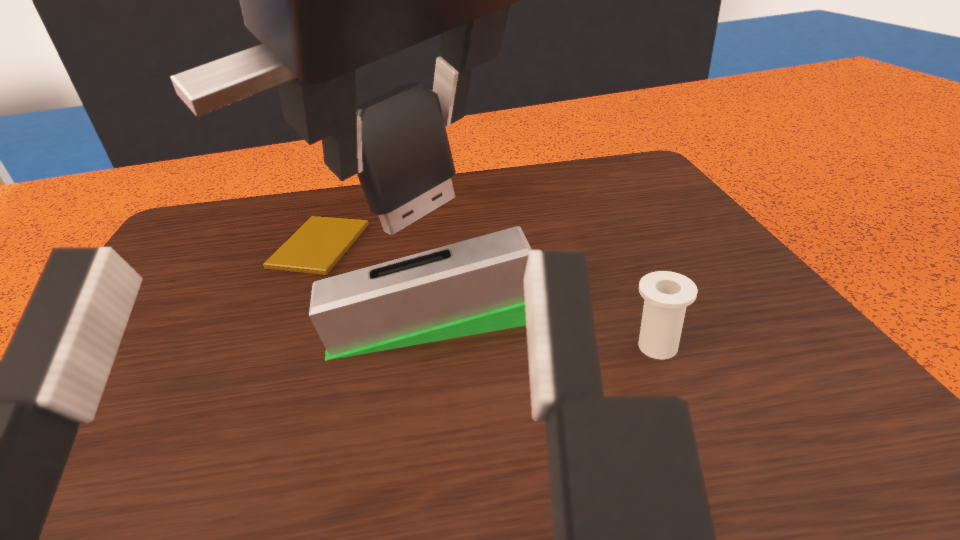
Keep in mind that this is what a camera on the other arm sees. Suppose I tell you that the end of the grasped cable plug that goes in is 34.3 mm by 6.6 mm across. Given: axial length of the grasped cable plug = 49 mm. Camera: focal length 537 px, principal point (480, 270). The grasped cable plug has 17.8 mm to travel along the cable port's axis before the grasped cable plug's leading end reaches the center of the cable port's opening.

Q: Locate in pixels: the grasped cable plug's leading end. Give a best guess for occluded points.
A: (420, 213)

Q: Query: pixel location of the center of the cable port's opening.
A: (410, 264)

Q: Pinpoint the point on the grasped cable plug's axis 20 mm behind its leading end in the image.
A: (408, 169)

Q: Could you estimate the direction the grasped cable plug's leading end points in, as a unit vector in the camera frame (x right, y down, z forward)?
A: [0.18, 0.79, 0.58]

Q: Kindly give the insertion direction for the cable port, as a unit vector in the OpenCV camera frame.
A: [0.19, 0.79, 0.58]

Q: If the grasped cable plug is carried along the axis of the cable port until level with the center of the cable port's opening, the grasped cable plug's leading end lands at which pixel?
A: (431, 248)

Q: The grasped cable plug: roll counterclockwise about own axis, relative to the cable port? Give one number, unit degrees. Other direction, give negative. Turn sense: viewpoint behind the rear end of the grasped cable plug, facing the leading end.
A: +32

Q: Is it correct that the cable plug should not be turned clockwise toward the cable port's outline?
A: No

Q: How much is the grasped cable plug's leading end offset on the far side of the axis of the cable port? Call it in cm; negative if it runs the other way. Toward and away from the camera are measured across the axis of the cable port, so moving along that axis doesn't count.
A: +0.63

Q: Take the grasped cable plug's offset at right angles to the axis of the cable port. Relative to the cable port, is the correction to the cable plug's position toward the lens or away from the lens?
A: Toward the lens

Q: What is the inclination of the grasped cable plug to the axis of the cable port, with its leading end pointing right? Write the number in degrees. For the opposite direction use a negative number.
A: -1

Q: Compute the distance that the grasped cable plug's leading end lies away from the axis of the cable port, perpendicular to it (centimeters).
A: 1.22
